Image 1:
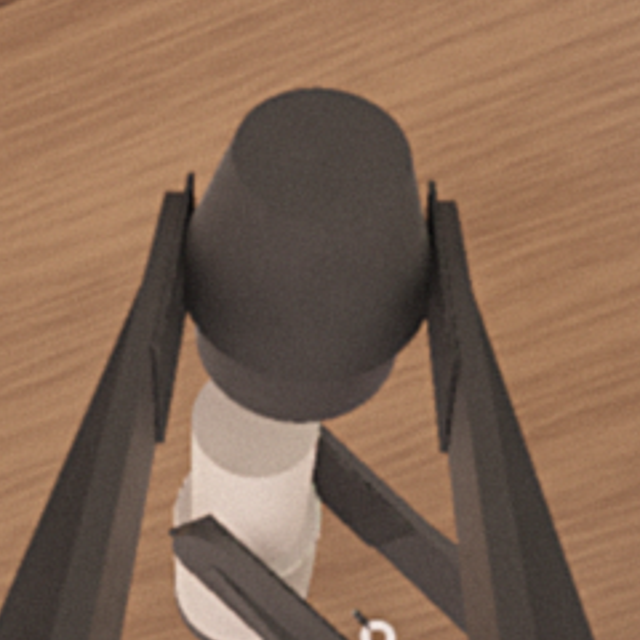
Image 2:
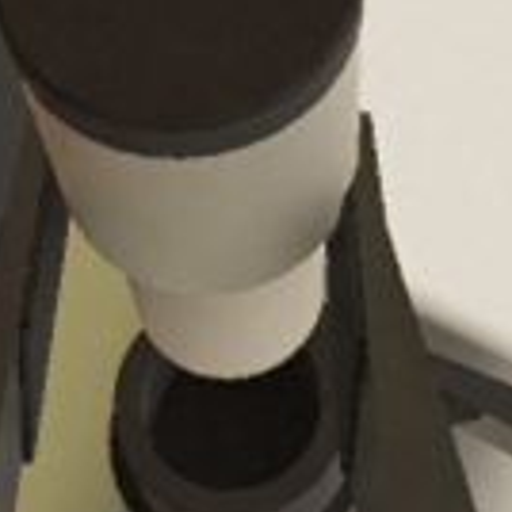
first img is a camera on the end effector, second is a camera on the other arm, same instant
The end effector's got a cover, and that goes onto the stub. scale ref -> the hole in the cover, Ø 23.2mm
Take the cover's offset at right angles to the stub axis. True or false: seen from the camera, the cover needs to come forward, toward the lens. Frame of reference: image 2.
False
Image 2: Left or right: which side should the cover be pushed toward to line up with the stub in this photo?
right
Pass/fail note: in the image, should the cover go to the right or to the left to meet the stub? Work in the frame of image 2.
To the right
